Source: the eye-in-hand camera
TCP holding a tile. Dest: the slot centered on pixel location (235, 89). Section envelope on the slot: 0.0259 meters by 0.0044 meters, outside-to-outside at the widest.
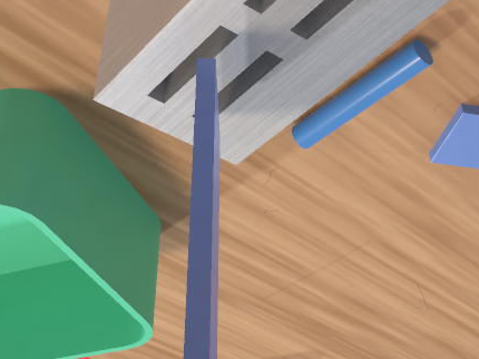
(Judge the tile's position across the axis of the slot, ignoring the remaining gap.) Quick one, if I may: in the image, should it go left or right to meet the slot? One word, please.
right
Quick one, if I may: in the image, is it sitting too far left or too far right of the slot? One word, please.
left
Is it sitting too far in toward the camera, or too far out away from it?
Too far in toward the camera
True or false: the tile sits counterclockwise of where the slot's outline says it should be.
True.
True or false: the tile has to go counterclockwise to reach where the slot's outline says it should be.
False.
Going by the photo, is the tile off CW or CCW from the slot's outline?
It's off 39° CCW.
